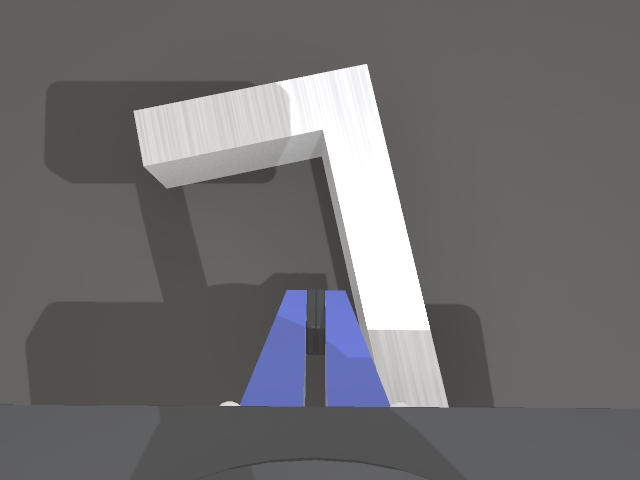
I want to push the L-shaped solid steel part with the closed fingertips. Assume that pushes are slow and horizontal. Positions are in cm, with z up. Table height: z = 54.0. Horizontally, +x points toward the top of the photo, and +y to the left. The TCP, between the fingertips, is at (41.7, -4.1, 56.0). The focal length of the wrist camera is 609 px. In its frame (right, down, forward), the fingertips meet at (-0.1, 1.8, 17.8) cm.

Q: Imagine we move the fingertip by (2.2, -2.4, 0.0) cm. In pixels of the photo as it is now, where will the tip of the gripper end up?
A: (395, 228)

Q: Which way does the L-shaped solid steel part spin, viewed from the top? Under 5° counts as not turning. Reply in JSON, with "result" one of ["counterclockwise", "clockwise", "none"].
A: {"result": "counterclockwise"}

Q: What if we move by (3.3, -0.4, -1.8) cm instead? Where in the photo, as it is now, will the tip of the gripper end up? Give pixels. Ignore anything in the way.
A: (329, 206)

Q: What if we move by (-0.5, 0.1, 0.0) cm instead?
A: (311, 320)
